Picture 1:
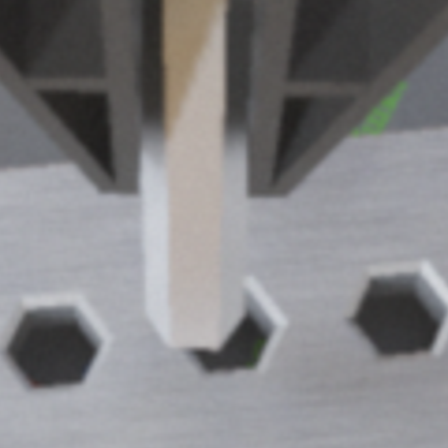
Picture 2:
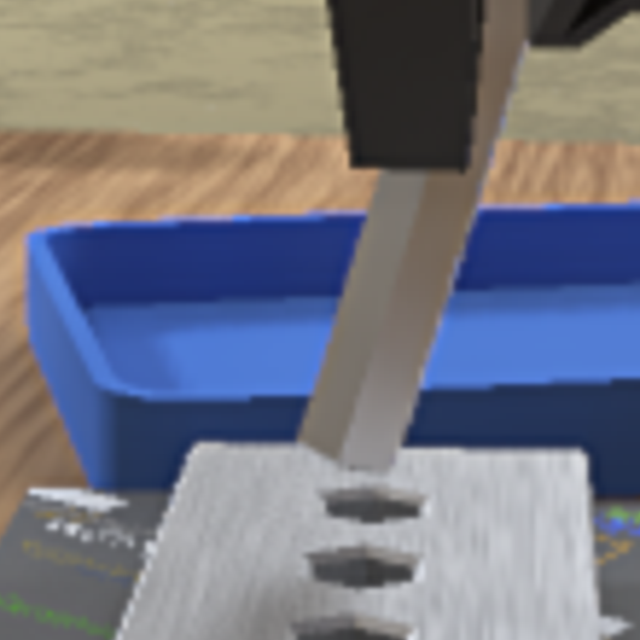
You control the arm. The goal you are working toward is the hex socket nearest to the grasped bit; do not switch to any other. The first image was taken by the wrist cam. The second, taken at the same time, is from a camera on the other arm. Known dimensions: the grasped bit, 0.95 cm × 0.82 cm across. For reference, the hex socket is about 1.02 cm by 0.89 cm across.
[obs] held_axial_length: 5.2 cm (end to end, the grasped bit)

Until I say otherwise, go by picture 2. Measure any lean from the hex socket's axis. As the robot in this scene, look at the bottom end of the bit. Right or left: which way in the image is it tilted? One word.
left

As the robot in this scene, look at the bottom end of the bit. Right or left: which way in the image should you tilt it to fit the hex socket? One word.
right

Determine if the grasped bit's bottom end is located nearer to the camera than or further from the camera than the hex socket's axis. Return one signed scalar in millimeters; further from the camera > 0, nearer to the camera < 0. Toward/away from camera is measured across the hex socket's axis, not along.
3.7
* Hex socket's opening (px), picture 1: [227, 327]
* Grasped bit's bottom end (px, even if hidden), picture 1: [195, 316]
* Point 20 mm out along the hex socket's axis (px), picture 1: [233, 254]
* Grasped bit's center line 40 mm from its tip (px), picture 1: [195, 26]
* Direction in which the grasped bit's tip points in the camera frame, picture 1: [0.05, 0.53, 0.85]
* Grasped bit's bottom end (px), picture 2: [346, 455]
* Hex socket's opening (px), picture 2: [362, 566]
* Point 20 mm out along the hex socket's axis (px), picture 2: [365, 337]
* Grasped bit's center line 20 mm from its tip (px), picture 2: [414, 236]
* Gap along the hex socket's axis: 8.7 mm
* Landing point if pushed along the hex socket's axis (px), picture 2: [345, 552]
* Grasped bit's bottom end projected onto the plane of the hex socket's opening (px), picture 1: [194, 346]

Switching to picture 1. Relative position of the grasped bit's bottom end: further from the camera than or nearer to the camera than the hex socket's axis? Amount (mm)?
Nearer, 2.3 mm

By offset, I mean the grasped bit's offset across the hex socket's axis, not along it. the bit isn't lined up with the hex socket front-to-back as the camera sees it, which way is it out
forward, toward the camera

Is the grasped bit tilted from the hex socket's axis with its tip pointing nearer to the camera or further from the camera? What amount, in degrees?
Nearer, 16°
